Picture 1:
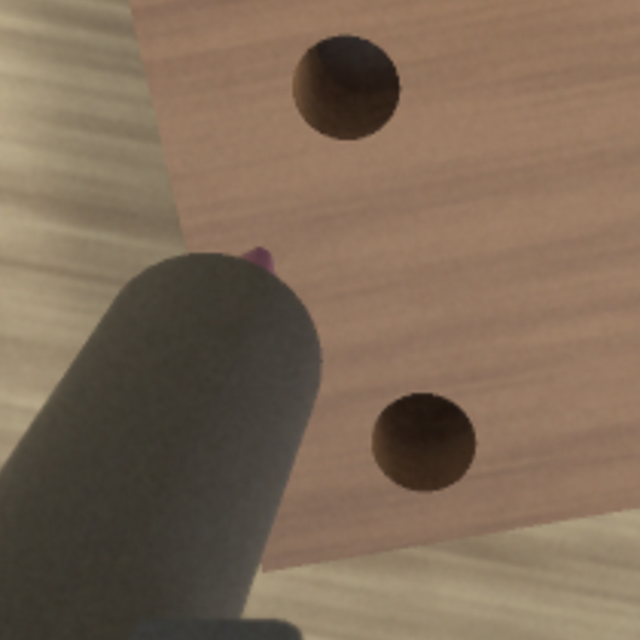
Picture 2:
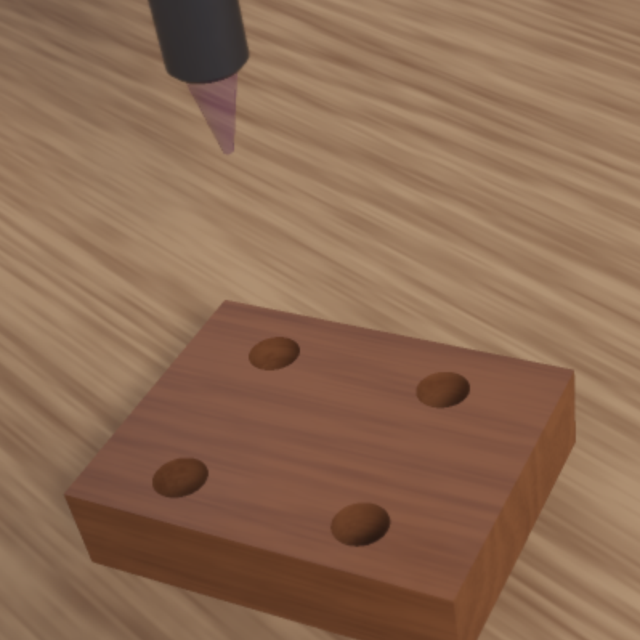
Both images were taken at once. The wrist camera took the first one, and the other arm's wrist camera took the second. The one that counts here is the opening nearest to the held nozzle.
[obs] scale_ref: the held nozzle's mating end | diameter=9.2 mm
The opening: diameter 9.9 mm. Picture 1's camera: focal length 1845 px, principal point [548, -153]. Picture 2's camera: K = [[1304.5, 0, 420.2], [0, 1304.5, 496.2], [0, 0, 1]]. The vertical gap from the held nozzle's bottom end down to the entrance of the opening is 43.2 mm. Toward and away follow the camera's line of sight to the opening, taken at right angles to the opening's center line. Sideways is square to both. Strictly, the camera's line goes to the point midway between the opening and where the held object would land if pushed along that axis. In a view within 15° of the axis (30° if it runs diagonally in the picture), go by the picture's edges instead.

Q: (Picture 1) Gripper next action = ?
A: It's lined up and straight, so slide it straight in.
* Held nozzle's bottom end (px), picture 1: [259, 260]
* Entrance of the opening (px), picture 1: [346, 88]
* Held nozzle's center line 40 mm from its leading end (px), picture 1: [102, 576]
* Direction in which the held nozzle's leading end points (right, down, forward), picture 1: [0.03, -0.15, 0.99]
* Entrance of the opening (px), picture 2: [274, 353]
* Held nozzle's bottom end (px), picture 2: [228, 151]
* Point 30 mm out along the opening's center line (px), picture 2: [243, 219]
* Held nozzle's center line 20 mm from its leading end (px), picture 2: [202, 37]
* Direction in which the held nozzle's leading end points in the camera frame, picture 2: [0.10, 0.70, 0.71]
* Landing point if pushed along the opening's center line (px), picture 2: [274, 352]
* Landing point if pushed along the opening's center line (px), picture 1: [345, 86]
